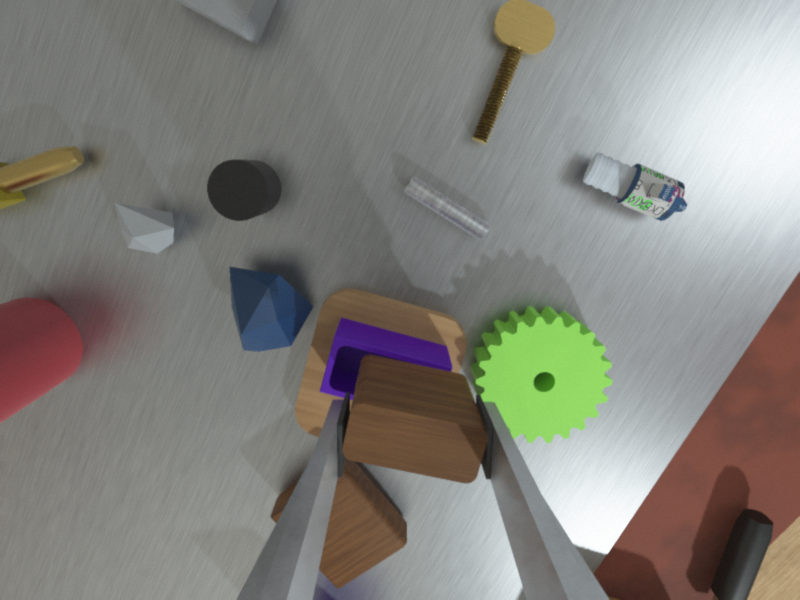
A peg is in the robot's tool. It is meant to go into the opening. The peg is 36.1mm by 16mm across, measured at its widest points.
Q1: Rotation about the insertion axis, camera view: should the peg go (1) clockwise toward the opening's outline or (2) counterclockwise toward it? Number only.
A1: 1

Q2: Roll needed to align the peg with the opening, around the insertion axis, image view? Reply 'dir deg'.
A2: cw 3

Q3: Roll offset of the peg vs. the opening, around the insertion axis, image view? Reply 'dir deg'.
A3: ccw 3

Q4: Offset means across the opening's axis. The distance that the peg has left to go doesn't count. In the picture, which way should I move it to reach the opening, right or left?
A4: left

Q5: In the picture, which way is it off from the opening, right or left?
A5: right

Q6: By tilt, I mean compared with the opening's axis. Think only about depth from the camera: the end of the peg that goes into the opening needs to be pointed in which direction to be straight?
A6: Toward the camera

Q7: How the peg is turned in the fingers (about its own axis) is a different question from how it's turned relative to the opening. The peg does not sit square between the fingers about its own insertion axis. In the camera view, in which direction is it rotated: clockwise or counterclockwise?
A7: Clockwise

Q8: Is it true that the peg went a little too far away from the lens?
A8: Yes
